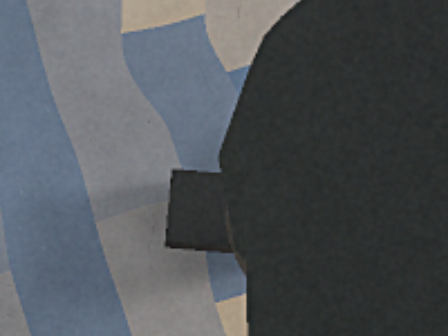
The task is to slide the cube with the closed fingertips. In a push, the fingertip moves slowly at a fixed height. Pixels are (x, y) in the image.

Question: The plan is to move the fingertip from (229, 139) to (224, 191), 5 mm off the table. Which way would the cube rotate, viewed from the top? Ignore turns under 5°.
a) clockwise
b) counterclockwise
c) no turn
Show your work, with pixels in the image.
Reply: In the image, it goes mostly down.
The center of mass is at (203, 212).
The push's line passes right of the center of mass.
Pushing down, right of the center of mass, turns it clockwise.
Answer: a
